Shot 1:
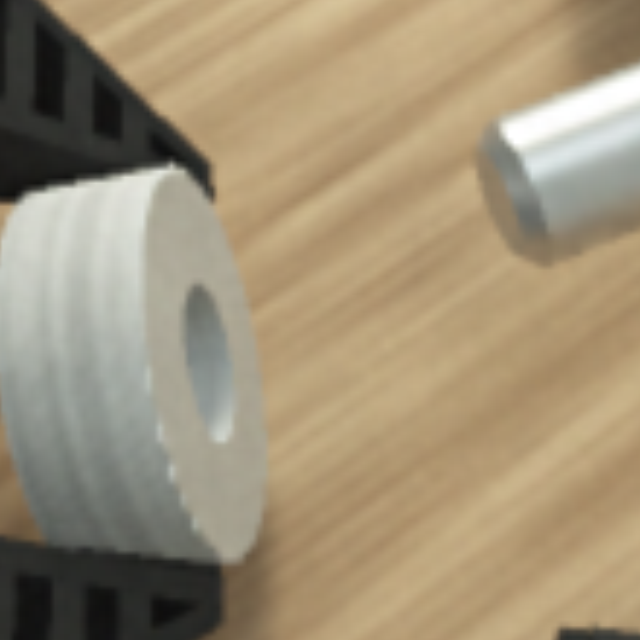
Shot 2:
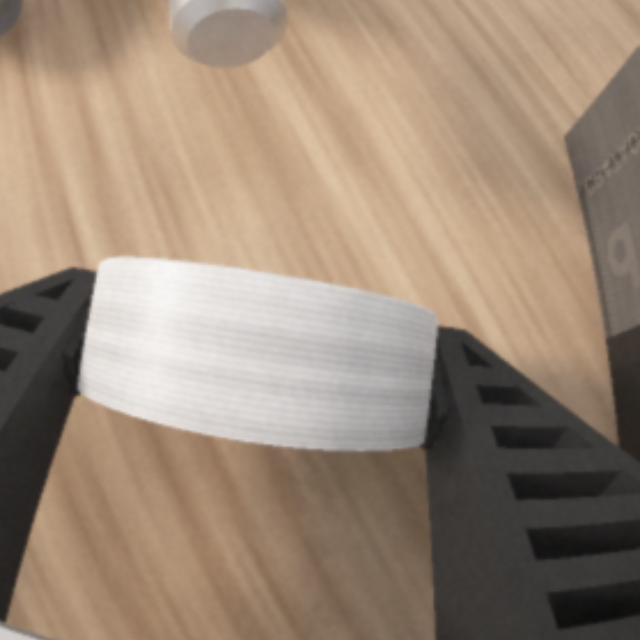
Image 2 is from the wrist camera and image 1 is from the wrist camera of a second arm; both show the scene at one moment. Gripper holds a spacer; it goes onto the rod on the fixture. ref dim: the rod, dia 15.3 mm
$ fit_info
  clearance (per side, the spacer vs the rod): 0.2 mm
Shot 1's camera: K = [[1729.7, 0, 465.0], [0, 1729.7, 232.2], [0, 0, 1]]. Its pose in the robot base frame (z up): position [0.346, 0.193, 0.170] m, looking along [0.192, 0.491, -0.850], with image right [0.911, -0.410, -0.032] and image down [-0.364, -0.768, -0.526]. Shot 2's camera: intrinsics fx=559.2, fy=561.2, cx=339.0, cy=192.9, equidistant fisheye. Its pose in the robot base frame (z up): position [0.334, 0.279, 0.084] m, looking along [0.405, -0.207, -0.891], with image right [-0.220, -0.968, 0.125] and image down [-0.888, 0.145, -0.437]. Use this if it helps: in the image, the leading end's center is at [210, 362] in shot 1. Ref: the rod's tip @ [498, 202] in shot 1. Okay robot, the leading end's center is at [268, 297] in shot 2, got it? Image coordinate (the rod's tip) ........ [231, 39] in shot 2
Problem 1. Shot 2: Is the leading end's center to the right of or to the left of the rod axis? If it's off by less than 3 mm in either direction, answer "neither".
neither
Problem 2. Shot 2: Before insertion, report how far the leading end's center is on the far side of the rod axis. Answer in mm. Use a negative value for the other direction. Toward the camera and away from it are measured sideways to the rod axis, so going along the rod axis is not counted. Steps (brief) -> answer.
Shot 2: leading end at [268, 297], rod at [231, 39]
Shot 1: leading end at [210, 362], rod at [498, 202]
Let g be the gap along the axis, d the offset away from shot 2's camera, and s the offset to the right in shot 2
s ≈ -0.8 mm
In shot 2 it looks 28.6 mm out along the axis: 0.75 g + 0.66 d = 28.6
In shot 1 it looks 31.6 mm out along the axis: 0.98 g + 0.18 d - 0.12 s = 31.6
Solving: g = 30.6 mm, d = 8.6 mm
Final answer: 8.6
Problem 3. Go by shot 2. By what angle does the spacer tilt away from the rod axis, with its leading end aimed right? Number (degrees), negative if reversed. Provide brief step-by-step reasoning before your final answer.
Leading end at [268, 297]
10 mm back along its center line: [255, 384]
If it were straight, that would be at [285, 383]
The difference has a component of 29.8 px left
At about 8.99 px/mm, that's 29.8 / 8.99 = 3.3 mm
Its back end leans asin(3.3 / 10) = 19° that way, so its leading end points right
Final answer: 19
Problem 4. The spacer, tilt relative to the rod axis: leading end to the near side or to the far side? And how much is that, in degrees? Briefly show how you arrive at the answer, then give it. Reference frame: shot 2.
If it were straight, the spacer would be seen about 75° from end-on
It's seen about 84° from end-on
Its back end leans 84 - 75 = 9° to the far side, so its leading end points to the near side
Final answer: 9 deg to the near side
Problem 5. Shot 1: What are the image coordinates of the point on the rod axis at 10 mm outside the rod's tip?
[402, 240]
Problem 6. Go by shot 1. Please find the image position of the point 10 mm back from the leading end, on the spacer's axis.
[111, 379]
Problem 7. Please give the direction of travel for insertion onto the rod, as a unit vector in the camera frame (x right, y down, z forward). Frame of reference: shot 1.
[0.91, -0.36, 0.19]
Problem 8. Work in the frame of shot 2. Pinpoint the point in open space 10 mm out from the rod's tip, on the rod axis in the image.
[241, 103]
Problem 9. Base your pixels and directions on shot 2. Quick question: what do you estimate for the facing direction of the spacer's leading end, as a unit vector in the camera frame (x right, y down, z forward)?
[0.13, -0.94, 0.30]
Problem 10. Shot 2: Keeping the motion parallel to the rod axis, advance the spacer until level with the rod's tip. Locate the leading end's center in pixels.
[231, 80]
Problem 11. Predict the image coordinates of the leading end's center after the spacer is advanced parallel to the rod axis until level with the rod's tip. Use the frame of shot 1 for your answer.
[498, 245]
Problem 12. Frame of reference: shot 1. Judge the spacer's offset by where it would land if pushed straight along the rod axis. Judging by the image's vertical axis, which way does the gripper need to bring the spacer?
Up
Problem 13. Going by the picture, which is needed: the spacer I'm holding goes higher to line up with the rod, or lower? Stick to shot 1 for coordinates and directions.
higher
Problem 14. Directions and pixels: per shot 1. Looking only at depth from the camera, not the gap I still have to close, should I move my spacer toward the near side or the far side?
Toward the near side.
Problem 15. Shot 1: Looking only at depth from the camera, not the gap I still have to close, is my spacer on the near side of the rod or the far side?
It's on the far side.
